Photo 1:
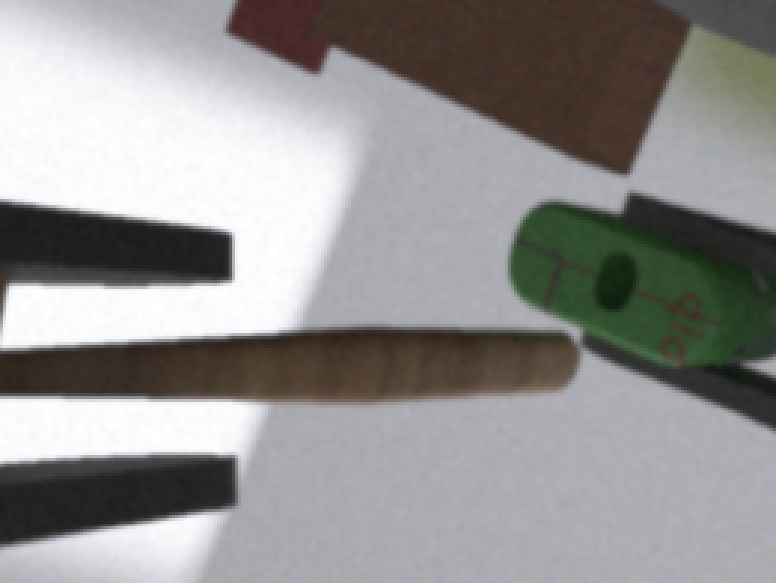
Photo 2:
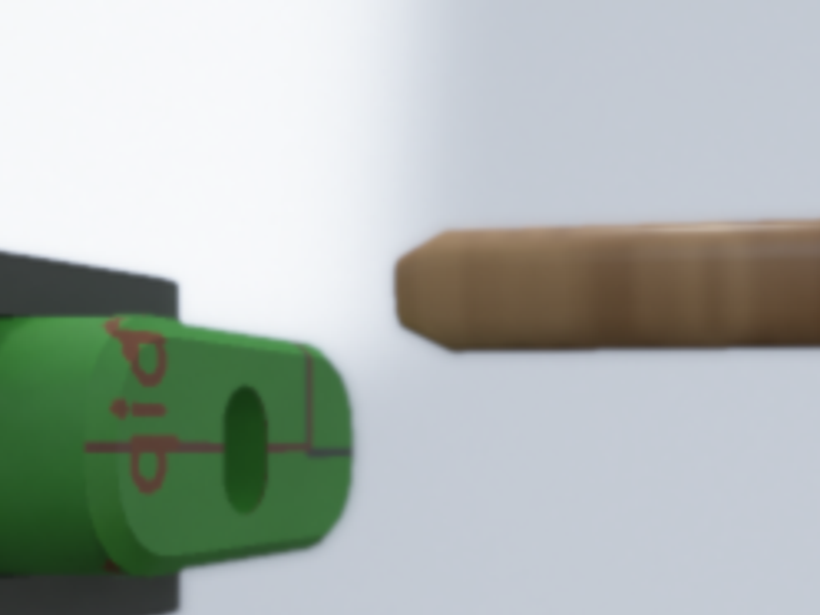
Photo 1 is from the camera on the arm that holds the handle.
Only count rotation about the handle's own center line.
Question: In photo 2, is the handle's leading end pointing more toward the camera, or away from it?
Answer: Away
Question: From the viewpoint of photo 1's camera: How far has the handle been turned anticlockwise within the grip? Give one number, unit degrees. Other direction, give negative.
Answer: -14
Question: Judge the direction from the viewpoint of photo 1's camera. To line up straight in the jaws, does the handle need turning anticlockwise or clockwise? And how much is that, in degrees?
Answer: 14° anticlockwise
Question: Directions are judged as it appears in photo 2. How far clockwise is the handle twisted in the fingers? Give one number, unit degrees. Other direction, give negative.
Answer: +14
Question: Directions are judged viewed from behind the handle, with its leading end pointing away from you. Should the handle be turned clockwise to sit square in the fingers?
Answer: No
